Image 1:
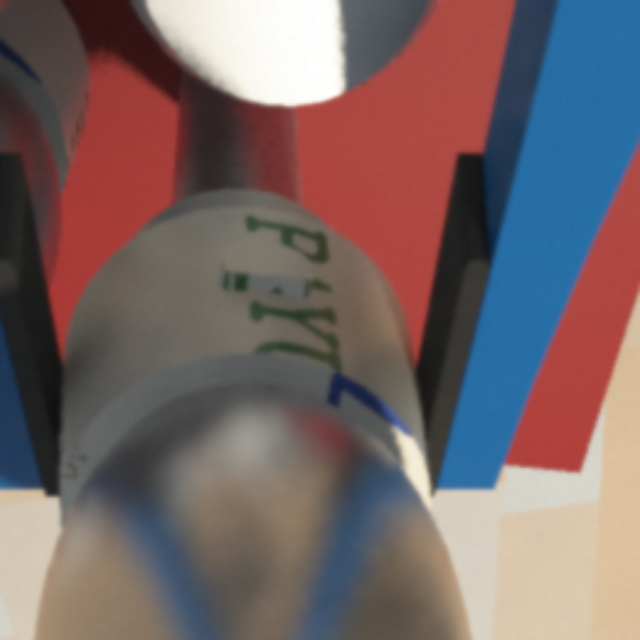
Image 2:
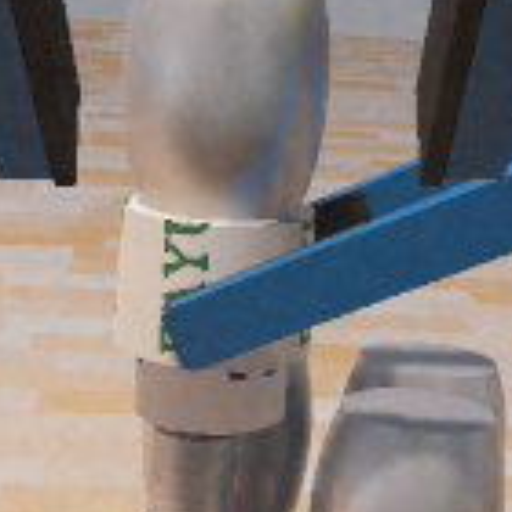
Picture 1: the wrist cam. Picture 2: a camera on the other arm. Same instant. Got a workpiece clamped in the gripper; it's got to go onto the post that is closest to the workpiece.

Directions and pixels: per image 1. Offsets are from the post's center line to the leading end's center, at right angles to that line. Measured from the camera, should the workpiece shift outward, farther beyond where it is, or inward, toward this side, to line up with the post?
Outward

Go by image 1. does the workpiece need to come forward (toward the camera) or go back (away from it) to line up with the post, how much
back, 1.9 mm

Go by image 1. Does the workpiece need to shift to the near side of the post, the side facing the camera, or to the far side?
far
